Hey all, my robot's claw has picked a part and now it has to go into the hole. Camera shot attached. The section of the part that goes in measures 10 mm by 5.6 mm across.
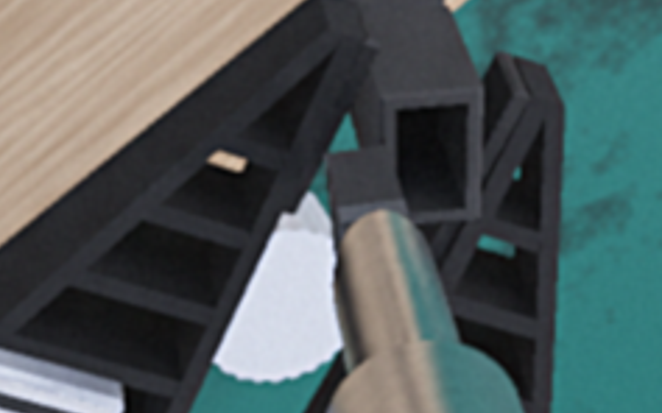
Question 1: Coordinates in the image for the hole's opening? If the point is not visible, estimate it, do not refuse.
(431, 159)
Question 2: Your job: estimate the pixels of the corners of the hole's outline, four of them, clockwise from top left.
(395, 108), (468, 102), (466, 209), (395, 214)
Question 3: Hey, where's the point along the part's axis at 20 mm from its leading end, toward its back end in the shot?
(391, 316)
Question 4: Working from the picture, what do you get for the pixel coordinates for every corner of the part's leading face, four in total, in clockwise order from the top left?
(327, 152), (380, 145), (387, 227), (334, 234)
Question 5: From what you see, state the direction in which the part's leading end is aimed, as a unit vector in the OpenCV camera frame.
[-0.04, -0.51, 0.86]
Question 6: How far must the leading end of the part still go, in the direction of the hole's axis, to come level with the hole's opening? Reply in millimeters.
0.9 mm
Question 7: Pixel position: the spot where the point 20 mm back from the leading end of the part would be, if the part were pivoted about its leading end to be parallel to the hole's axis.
(391, 316)
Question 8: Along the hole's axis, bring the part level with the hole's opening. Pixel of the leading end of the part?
(356, 185)
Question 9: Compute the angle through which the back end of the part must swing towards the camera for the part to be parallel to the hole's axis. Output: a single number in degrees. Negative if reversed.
0
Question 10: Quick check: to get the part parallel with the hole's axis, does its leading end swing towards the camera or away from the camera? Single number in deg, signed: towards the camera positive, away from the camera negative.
0
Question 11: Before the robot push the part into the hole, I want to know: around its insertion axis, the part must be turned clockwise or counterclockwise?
Clockwise
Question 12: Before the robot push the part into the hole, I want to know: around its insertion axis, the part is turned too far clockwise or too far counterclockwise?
Too far counterclockwise
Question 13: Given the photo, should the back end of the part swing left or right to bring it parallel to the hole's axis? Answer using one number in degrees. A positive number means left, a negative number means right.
0
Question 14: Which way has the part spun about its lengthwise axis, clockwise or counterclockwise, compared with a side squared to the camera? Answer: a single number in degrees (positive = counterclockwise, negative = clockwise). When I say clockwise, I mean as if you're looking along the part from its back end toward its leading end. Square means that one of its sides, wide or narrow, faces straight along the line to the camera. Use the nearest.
-9
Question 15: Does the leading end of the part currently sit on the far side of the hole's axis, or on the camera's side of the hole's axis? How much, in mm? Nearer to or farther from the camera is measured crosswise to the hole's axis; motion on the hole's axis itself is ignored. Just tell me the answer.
0.3 mm to the far side
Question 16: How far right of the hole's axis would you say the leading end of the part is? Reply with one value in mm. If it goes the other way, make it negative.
-7.1
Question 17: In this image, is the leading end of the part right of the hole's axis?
no
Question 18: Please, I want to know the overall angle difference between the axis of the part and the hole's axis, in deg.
0
